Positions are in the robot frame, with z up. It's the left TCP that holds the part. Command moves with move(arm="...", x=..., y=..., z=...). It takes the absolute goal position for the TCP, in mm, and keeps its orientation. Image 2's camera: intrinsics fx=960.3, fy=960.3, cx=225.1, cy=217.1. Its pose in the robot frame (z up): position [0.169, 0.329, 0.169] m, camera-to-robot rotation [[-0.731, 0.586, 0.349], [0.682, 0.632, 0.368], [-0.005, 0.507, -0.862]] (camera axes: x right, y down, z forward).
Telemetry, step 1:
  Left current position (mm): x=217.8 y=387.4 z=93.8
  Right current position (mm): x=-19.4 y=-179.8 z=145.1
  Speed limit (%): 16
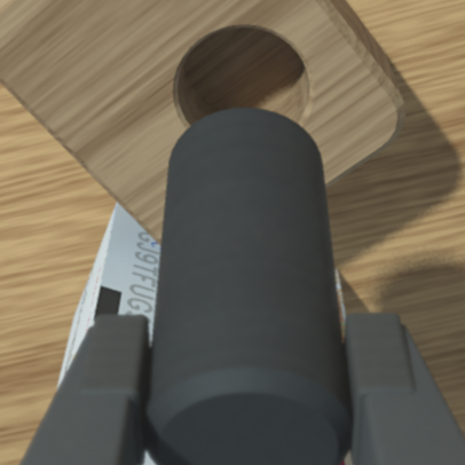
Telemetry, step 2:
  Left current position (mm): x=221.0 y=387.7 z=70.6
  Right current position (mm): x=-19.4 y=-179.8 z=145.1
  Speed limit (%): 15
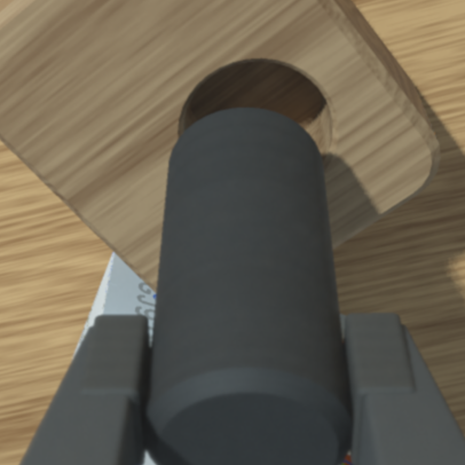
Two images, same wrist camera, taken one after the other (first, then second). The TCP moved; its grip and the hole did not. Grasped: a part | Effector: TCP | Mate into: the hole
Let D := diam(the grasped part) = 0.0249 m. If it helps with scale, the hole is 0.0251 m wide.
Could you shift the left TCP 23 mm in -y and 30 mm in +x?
move(arm="left", x=251.0, y=364.7, z=70.6)

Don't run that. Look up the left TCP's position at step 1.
x=217.8 y=387.4 z=93.8

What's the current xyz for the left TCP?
x=221.0 y=387.7 z=70.6
